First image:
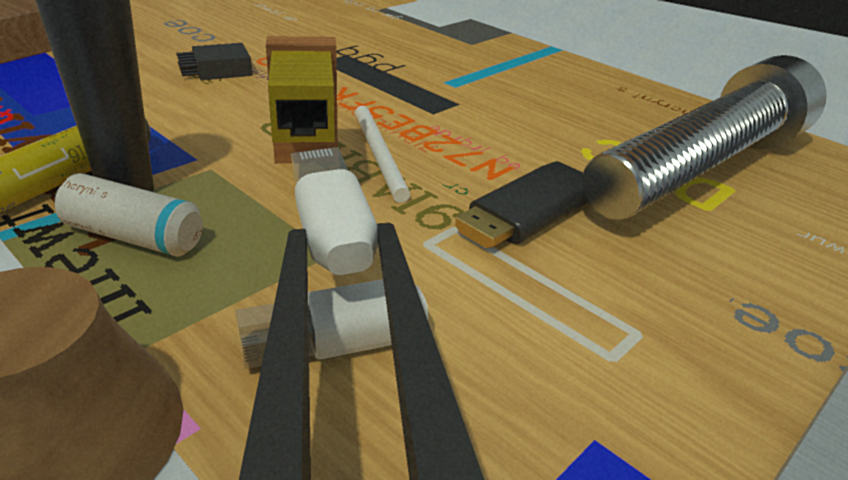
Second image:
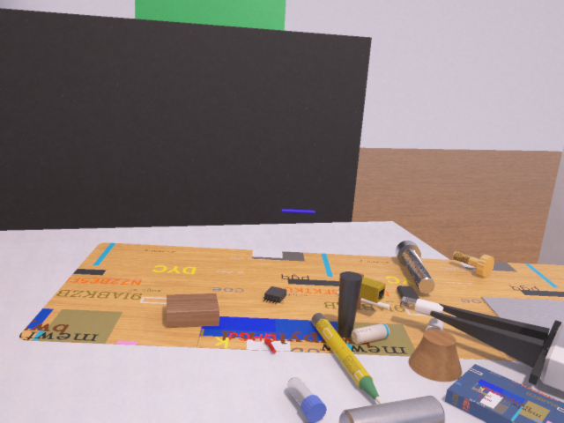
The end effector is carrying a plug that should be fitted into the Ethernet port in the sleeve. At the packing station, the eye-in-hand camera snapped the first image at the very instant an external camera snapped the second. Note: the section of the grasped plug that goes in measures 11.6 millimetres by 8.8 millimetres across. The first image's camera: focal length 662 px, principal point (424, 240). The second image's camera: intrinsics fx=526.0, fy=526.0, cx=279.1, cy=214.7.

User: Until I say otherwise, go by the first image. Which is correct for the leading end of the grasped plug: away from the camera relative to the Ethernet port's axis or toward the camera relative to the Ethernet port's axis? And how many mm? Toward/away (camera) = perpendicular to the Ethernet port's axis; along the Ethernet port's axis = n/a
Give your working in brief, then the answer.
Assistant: The first image: tip at (315, 161), Ethernet port at (302, 114)
The second image: tip at (401, 301), Ethernet port at (381, 293)
Let g be the gap along the axis, d the offset away from the first image's camera, and s the offset to the right in the first image
s ≈ 3.4 mm
In the first image it looks 11.3 mm out along the axis: 0.41 g + 0.91 d - 0.02 s = 11.3
In the second image it looks 21.4 mm out along the axis: 0.94 g + 0.14 d + 0.31 s = 21.4
Solving: g = 21.2 mm, d = 2.9 mm
So: away, 2.9 mm

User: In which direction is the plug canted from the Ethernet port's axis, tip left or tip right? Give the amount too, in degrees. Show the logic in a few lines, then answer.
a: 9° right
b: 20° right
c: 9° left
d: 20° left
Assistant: Tip at (315, 161)
30 mm back along its center line: (339, 228)
If it were straight, that would be at (317, 229)
The difference has a component of 22.4 px right
At about 4.77 px/mm, that's 22.4 / 4.77 = 4.7 mm
Its back end leans asin(4.7 / 30) = 9° that way, so its tip points left
So: c

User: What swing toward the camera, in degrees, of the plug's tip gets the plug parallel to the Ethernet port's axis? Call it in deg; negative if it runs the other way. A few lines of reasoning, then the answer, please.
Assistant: Tip at (315, 161)
30 mm back along its center line: (339, 228)
If it were straight, that would be at (317, 229)
The difference has a component of 0.1 px toward the camera
At about 3.91 px/mm, that's 0.1 / 3.91 = 0.0 mm
Its back end leans asin(0.0 / 30) = 0° that way
So: 0

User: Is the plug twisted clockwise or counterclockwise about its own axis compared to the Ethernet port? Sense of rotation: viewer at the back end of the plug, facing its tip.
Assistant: counterclockwise

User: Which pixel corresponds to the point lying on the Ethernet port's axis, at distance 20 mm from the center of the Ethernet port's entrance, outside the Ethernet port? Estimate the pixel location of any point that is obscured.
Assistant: (301, 149)

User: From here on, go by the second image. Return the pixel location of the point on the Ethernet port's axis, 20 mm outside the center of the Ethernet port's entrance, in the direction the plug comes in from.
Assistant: (399, 299)

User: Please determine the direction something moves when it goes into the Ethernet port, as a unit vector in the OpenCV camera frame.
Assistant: [-0.81, -0.22, 0.54]

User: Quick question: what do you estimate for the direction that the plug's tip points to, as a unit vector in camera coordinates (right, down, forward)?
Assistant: [-0.89, -0.19, 0.41]

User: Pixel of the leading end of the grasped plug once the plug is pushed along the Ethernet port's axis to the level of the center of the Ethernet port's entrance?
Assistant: (382, 295)

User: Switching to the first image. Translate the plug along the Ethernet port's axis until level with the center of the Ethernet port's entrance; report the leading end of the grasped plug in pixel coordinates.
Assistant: (314, 124)
